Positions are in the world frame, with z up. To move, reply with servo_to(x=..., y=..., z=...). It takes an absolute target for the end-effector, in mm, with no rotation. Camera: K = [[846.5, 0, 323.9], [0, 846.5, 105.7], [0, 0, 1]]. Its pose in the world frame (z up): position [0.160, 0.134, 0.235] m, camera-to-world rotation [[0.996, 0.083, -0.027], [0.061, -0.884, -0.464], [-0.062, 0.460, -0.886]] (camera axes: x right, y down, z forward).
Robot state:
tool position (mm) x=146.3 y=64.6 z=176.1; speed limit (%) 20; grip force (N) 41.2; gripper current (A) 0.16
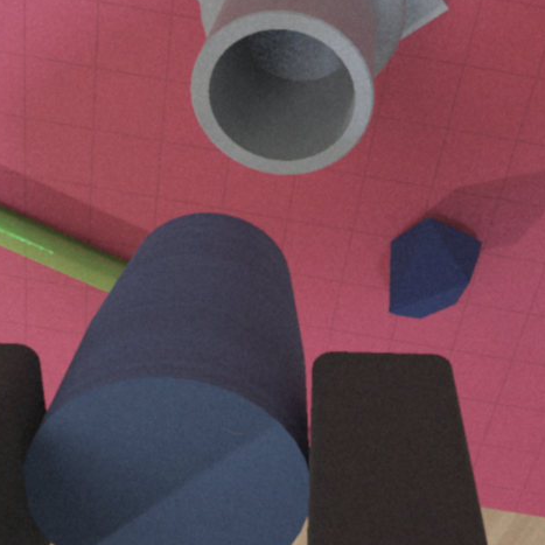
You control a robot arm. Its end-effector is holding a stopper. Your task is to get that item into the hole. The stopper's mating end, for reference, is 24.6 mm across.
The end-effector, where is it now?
x=146.3 y=64.6 z=176.1

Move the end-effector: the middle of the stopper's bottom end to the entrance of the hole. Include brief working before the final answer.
Now at x=146.3 y=64.6 z=176.1
Move by x=4.0 y=3.7 z=-45.3
x: 146.3 + 4.0 = 150.3
y: 64.6 + 3.7 = 68.3
z: 176.1 - 45.3 = 130.8
=> servo_to(x=150.3, y=68.3, z=130.8)

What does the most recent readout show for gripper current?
0.16 A
